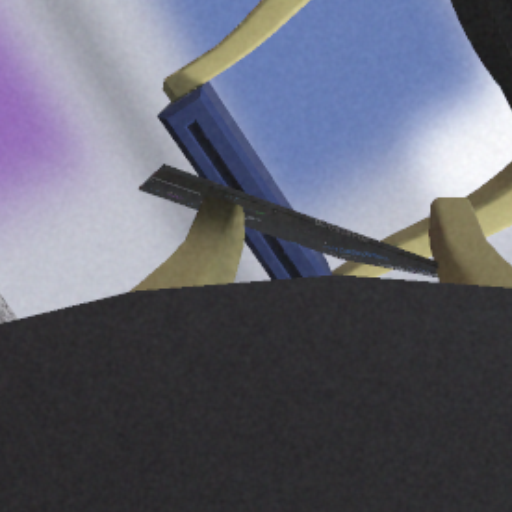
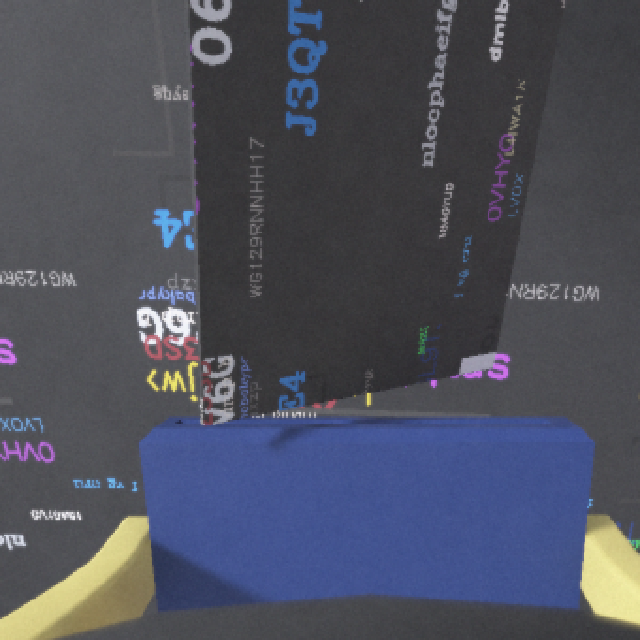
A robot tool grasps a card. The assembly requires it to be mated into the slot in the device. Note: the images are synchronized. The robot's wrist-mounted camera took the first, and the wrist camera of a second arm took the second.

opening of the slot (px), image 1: (253, 216)
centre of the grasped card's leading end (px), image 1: (244, 224)
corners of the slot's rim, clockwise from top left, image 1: (186, 127), (194, 122), (314, 297), (306, 301)
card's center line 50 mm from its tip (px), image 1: (289, 227)
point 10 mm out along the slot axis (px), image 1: (254, 225)
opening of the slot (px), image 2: (364, 421)
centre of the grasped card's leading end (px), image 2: (364, 393)
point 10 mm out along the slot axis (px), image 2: (363, 353)
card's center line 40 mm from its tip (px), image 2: (394, 89)
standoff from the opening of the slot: 3.8 mm
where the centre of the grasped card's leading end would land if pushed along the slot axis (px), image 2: (365, 418)
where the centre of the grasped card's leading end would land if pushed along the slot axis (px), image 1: (244, 221)
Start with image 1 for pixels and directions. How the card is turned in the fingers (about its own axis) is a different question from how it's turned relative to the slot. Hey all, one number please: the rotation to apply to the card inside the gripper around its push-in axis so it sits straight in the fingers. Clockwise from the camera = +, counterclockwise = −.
-19.0°
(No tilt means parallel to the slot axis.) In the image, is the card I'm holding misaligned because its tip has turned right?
No
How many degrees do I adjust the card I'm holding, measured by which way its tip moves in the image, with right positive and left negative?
9.9°
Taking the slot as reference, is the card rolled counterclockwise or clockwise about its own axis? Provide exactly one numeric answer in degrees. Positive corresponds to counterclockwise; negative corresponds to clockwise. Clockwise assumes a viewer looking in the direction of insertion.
36.5
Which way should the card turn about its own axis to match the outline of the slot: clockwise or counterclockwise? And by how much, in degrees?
clockwise, 36.5 degrees
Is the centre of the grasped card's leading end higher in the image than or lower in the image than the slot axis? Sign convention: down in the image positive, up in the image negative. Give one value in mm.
1.2
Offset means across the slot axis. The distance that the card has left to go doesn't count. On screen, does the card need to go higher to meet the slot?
Yes
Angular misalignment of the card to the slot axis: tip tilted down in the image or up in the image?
down
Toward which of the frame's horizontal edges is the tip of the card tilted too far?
Toward the bottom edge
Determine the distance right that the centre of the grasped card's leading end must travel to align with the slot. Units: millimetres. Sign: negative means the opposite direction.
2.4
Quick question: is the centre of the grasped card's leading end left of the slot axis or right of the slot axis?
left
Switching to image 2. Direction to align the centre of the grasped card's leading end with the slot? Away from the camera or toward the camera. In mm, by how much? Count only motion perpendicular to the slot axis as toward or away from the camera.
toward, 2.6 mm
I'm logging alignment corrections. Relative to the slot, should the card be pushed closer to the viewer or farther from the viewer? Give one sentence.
It should be pushed closer to the viewer.
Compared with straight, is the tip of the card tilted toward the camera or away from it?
The tip is tilted 15.1° away from the camera.
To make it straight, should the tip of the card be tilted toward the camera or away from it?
The tip should be tilted 15.1° toward the camera.
